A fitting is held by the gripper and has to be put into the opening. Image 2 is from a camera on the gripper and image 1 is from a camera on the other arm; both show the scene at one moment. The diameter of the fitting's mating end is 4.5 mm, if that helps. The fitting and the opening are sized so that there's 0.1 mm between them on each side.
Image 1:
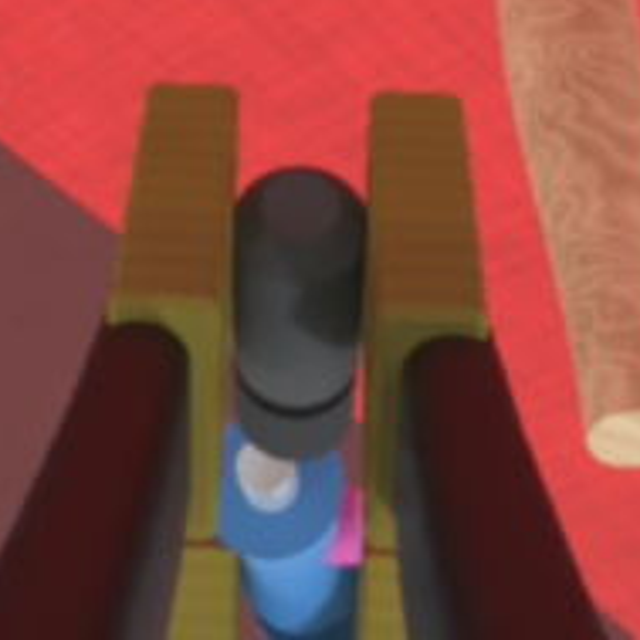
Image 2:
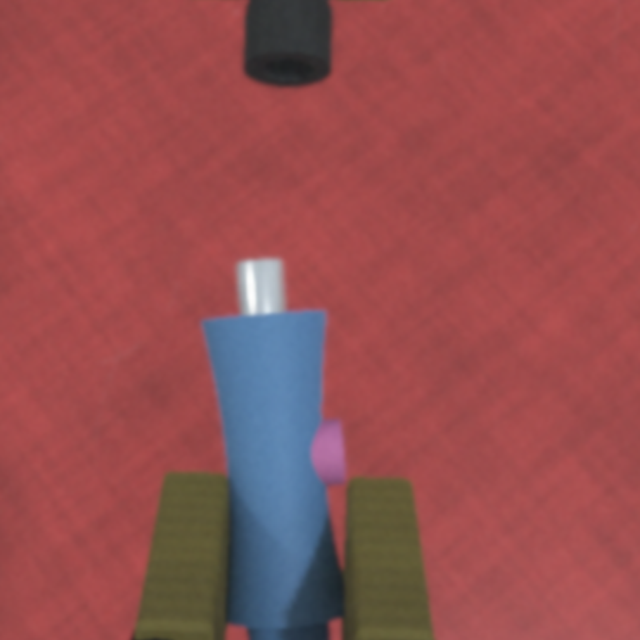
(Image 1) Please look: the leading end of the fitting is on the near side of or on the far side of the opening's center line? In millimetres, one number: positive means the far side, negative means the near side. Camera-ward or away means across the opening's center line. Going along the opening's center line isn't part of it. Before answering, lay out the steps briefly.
Image 1: tip at [264, 464], opening at [294, 404]
Image 2: tip at [259, 261], opening at [287, 70]
Let g be the gap along the axis, d the offset away from image 1's camera, and s the offset to the right in image 1
s ≈ -2.1 mm
In image 1 it looks 4.5 mm out along the axis: 0.46 g - 0.89 d - 0.02 s = 4.5
In image 2 it looks 17.8 mm out along the axis: 0.92 g + 0.4 d = 17.8
Solving: g = 17.6 mm, d = 4.1 mm
Final answer: 4.1

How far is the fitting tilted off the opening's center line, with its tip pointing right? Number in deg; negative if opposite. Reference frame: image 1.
-6

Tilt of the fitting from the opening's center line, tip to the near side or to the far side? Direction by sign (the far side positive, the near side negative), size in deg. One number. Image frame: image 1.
-10
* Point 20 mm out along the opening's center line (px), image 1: [290, 529]
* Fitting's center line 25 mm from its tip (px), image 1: [294, 544]
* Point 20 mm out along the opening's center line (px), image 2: [282, 276]
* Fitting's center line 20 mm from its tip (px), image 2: [276, 476]
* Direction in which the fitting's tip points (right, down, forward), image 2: [-0.08, -0.99, 0.08]
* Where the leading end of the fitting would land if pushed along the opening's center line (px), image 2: [264, 86]
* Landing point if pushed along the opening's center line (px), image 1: [265, 350]

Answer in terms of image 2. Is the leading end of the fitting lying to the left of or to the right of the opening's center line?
Left

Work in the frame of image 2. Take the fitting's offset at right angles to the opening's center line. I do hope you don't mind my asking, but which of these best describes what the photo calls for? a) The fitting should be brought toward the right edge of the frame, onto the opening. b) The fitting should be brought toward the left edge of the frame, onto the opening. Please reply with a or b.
a
